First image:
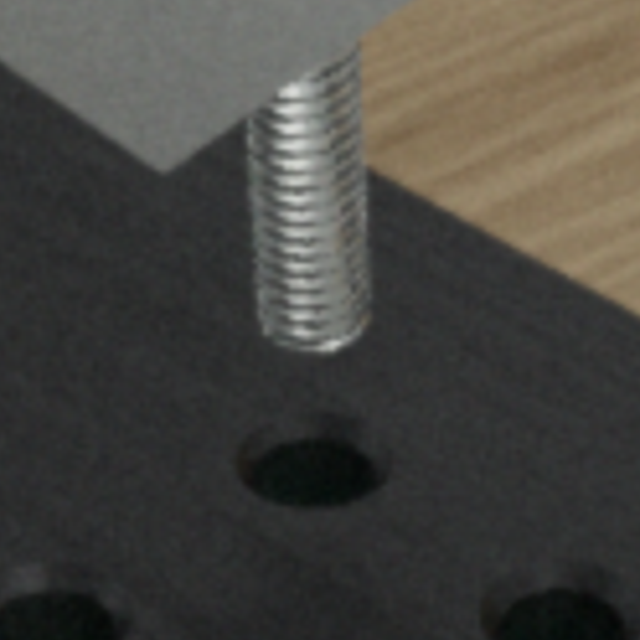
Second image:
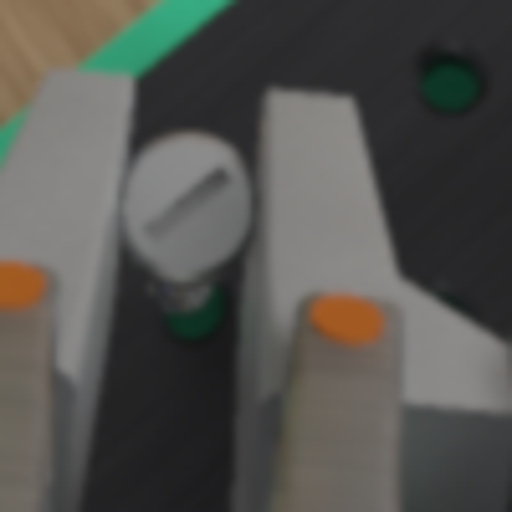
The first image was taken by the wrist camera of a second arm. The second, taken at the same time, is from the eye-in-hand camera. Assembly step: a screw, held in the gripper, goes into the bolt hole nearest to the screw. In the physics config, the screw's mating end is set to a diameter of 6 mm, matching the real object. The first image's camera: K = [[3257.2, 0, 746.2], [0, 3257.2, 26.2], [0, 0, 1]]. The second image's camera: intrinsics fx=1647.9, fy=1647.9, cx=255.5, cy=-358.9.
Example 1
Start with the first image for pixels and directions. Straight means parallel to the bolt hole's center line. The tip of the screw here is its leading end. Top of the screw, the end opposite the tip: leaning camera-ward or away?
Camera-ward
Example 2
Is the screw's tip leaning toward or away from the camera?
It's leaning away from the camera.
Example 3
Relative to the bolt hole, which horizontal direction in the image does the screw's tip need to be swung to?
Left
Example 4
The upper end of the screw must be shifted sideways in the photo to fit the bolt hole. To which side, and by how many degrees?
Right, 2°
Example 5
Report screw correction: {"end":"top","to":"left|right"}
{"end":"top","to":"right"}
